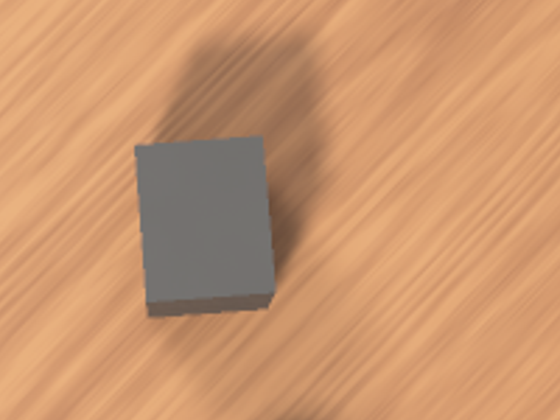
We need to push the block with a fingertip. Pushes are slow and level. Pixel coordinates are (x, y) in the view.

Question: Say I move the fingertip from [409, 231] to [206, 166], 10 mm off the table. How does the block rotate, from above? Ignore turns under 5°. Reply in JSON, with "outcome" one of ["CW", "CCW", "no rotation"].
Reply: {"outcome": "CCW"}
